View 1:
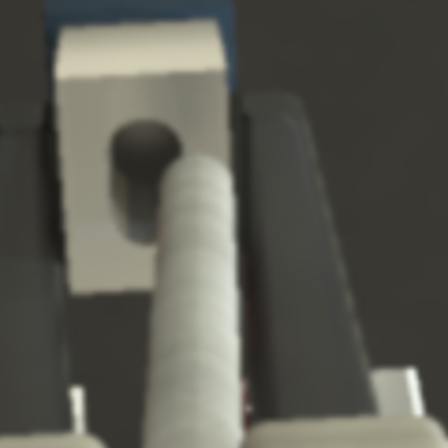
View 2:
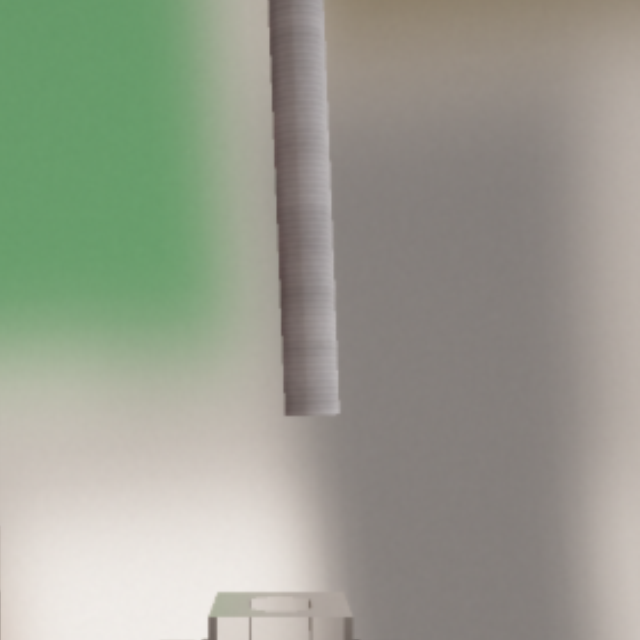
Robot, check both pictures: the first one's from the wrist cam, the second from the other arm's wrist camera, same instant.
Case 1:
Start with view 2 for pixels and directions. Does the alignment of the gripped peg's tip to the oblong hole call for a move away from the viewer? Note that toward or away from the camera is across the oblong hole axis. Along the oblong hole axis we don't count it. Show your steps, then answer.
View 2: tip at (312, 415), oblong hole at (280, 603)
View 1: tip at (194, 219), oblong hole at (146, 183)
Let g be the gap along the axis, d the offset away from view 2's camera, and s the offset to the right in view 2
s ≈ 3.2 mm
In view 2 it looks 18.8 mm out along the axis: 0.99 g + 0.14 d = 18.8
In view 1 it looks 2.7 mm out along the axis: 0.27 g - 0.96 d - 0.01 s = 2.7
Solving: g = 18.7 mm, d = 2.4 mm
Final answer: no
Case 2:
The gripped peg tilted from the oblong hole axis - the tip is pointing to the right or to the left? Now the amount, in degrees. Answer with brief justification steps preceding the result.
Tip at (312, 415)
30 mm back along its center line: (300, 111)
If it were straight, that would be at (312, 111)
The difference has a component of 11.5 px to the left
At about 10.14 px/mm, that's 11.5 / 10.14 = 1.1 mm
Its back end leans asin(1.1 / 30) = 2° that way, so its tip points to the right
Final answer: right, 2°
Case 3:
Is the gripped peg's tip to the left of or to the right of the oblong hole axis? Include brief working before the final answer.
Tip at (312, 415), oblong hole at (280, 603)
Gap along the axis ≈ 18.6 mm
Pushed straight in, it lands at (312, 600)
Its miss has a component of 32.6 px to the right
Scale that way ≈ 10.05 px/mm
Offset = 32.6 / 10.05 = 3.2 mm
Final answer: right
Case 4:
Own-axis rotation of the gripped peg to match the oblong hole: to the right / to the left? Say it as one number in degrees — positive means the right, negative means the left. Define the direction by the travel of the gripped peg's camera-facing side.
7
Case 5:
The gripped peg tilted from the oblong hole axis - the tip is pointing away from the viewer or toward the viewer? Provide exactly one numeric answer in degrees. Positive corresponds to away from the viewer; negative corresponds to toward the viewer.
1
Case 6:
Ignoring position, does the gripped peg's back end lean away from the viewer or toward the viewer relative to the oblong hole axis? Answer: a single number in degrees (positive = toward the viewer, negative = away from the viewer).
1
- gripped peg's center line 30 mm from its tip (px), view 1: (191, 382)
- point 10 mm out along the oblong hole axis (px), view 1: (148, 219)
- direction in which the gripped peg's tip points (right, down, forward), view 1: [0.00, -0.37, 0.93]
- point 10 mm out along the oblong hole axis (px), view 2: (279, 502)
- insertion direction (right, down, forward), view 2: [0.01, 1.00, 0.04]
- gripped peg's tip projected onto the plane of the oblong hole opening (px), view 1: (186, 150)
